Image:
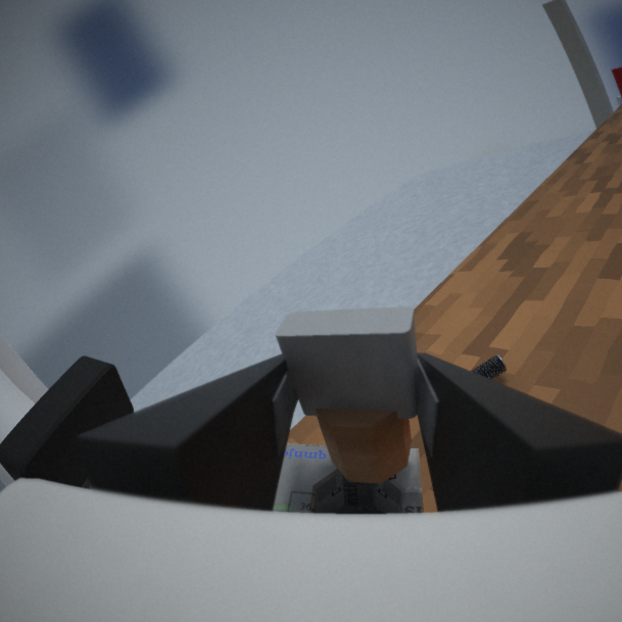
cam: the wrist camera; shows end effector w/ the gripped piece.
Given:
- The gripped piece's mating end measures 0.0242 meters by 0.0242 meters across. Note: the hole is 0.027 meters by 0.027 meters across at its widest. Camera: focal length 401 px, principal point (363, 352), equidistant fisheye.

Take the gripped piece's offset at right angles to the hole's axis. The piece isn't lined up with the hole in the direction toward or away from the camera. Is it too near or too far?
Too far

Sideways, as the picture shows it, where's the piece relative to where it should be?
Too far right

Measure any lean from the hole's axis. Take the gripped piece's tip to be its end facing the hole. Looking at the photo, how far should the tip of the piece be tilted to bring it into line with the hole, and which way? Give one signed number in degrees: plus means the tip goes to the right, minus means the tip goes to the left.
-10°
